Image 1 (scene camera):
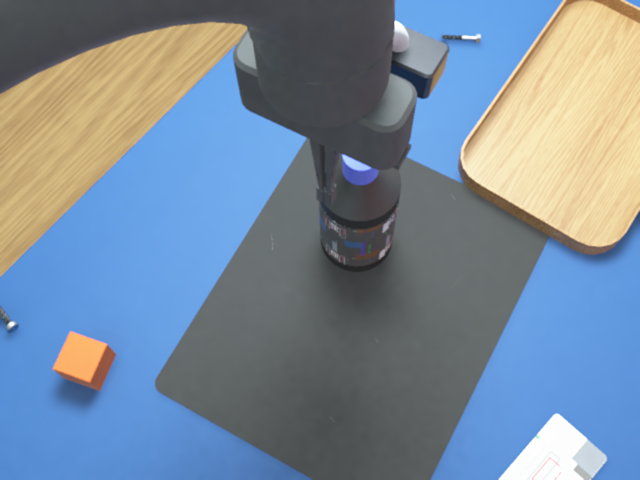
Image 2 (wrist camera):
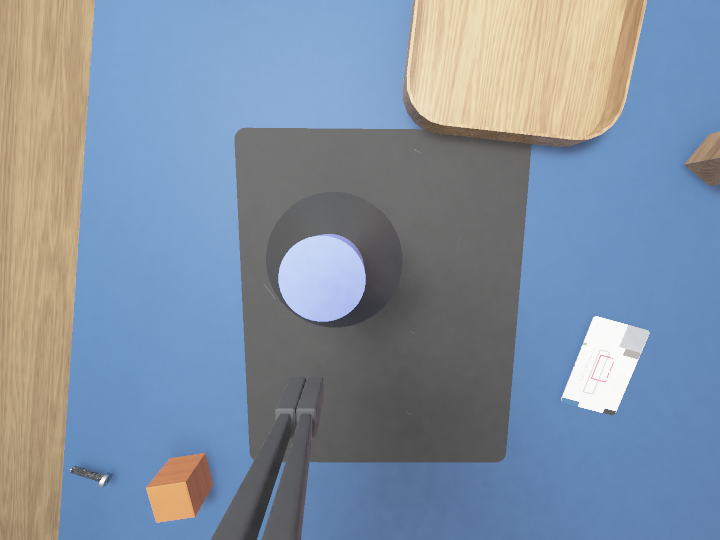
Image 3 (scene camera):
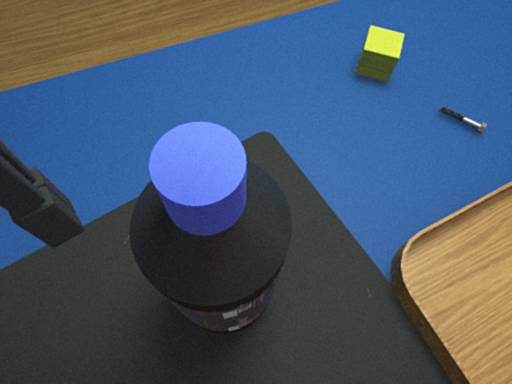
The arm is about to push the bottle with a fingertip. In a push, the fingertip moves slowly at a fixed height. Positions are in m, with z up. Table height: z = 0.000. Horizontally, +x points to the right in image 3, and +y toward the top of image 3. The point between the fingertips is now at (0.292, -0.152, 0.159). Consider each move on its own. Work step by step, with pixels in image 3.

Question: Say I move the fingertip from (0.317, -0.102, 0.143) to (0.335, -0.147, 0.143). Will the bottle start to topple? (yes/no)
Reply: Center of mass: (218, 255)
Path: (175, 116) to (218, 226)
The push is 0.143 m up, and the edge of the base is 0.033 m past the center of mass.
Tipping takes table friction over about 0.2, and most tables have more.
Answer: yes

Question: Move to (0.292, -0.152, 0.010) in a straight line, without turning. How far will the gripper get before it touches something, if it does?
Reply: Path of the gripper's tip: (61, 223) to (163, 305)
Height above the table: 0.159 m to 0.010 m
After 0.100 m, the body of the gripper hits the bottle at (236, 137).
Answer: About 0.100 m
